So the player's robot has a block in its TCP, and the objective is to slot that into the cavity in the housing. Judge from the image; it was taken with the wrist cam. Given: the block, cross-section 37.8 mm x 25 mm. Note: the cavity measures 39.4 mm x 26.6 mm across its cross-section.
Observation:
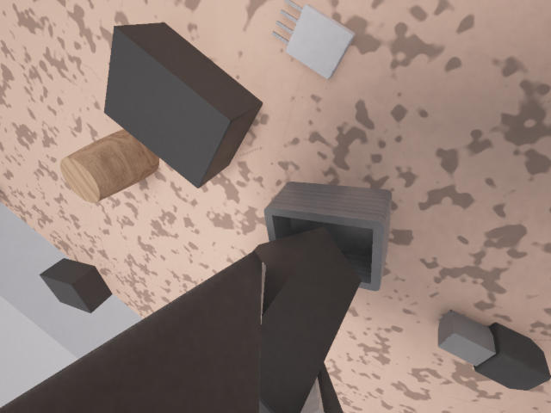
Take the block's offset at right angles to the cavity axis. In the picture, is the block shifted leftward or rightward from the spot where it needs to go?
It's shifted leftward.
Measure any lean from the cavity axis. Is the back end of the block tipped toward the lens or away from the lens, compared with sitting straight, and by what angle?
Away from the lens, 7°
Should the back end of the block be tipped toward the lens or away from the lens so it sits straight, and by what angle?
Toward the lens, 7°
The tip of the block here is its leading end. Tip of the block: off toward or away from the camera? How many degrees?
Toward, 7°
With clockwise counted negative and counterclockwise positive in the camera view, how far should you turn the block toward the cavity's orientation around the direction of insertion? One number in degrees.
-31°
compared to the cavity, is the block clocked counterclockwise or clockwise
counterclockwise
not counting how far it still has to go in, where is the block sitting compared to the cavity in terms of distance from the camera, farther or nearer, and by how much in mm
farther, 4.2 mm
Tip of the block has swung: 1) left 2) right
2
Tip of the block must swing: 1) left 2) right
1
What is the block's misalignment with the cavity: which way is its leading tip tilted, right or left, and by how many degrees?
Right, 5 degrees
